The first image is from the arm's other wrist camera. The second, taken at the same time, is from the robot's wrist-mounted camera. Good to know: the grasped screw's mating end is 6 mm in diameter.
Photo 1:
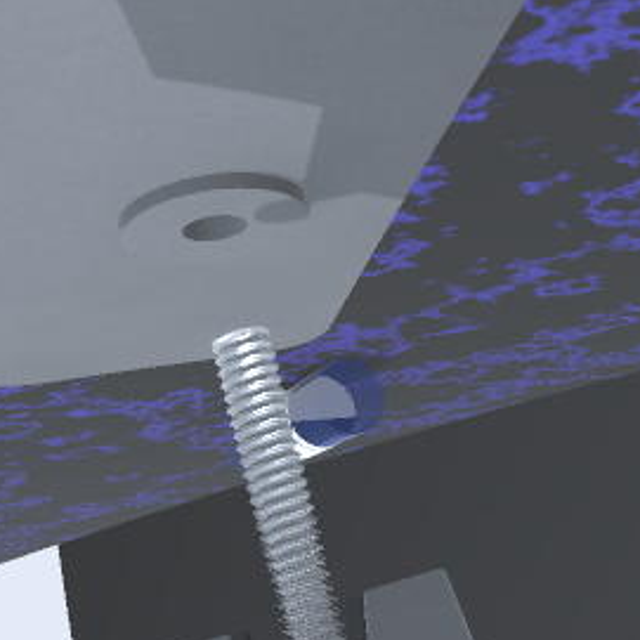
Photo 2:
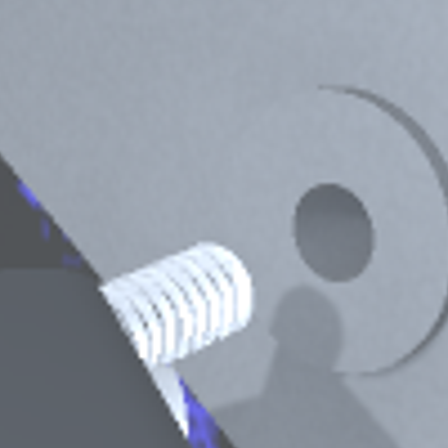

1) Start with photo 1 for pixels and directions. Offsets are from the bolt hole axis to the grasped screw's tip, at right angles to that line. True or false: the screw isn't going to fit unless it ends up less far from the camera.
False
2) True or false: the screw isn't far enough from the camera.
True
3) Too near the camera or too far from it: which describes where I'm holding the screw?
Too near the camera.
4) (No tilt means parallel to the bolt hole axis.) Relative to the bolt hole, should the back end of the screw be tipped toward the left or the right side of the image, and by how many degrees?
Toward the left side, 6 degrees
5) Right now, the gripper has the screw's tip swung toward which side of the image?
Left
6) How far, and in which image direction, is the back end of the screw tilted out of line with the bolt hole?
6° to the right
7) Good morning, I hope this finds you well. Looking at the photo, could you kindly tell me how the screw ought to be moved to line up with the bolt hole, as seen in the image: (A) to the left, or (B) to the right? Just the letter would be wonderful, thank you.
A
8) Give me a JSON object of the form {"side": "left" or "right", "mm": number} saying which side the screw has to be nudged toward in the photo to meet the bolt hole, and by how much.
{"side": "left", "mm": 1}
